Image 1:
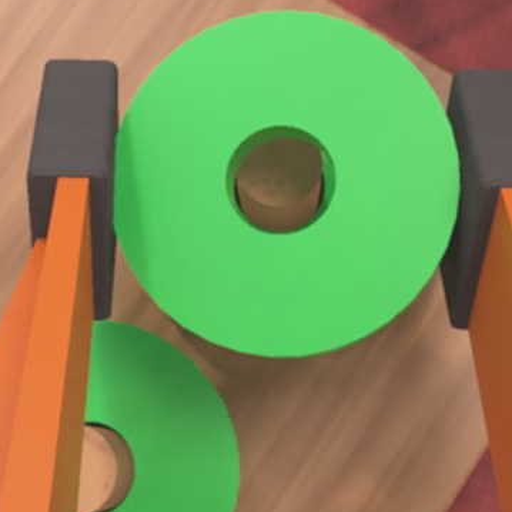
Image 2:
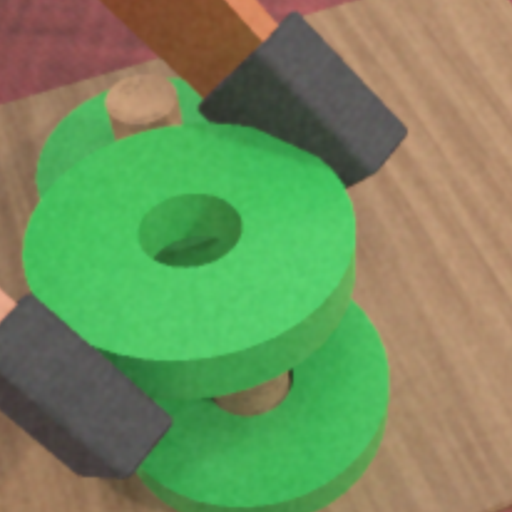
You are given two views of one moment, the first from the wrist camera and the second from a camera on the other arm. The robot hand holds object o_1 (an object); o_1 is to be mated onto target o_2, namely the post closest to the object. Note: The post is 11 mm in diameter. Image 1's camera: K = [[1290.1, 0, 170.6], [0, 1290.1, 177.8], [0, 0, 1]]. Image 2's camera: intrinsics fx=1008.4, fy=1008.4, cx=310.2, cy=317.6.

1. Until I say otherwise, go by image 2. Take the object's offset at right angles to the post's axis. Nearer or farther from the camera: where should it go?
nearer
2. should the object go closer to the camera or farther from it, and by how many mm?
closer to the camera, 3.1 mm
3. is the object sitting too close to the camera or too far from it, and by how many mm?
too far from the camera, 3.1 mm
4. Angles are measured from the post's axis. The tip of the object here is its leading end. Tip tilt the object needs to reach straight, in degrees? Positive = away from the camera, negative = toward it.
+5°
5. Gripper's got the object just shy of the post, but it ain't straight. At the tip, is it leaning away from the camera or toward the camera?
Toward
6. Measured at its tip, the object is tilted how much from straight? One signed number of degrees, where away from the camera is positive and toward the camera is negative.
-5°
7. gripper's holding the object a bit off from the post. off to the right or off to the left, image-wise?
to the left
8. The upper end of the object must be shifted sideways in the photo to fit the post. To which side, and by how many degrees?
Left, 2°
